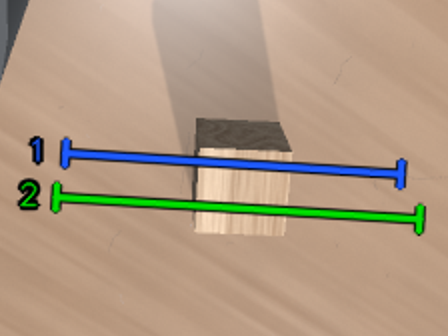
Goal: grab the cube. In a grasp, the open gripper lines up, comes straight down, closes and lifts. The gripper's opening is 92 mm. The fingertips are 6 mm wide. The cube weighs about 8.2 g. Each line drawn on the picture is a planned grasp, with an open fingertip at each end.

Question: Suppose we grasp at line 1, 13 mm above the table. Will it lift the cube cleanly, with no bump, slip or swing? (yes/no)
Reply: yes
